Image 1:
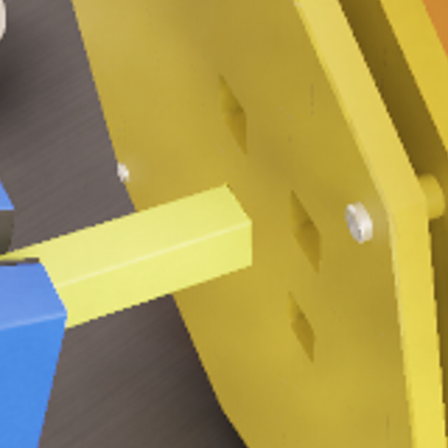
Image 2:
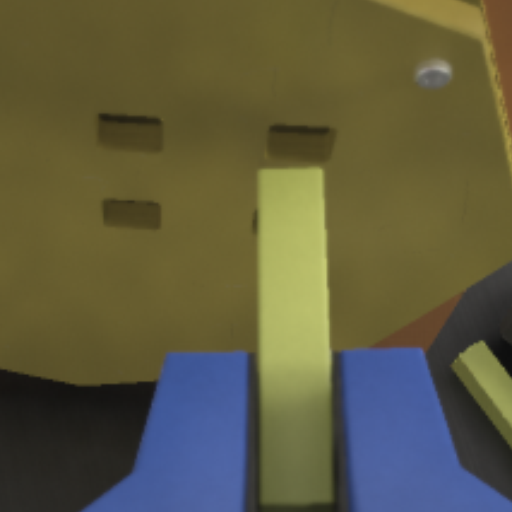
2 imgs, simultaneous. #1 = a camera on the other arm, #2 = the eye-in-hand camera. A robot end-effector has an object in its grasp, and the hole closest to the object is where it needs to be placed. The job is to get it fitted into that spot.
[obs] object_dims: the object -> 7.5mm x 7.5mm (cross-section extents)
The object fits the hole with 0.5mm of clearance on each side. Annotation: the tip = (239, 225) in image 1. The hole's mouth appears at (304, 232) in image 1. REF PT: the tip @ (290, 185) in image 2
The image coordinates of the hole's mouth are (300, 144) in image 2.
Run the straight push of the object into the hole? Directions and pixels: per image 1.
No. Tilt the object's back end 3° to the far side, pivoting on its tip. Twist it 7° clockwise, as seen from its back end. Move the object 3.7 mm toward the bottom of the picture and 2.3 mm to the far side. Then slide it straight in.
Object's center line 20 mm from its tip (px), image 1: (85, 275)
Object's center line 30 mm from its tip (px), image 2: (295, 423)
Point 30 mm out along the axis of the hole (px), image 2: (302, 369)
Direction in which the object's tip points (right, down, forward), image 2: [-0.01, -0.76, 0.65]
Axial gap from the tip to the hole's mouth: 8.3 mm
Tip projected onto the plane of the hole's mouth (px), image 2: (290, 126)
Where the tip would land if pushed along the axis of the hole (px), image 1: (299, 202)
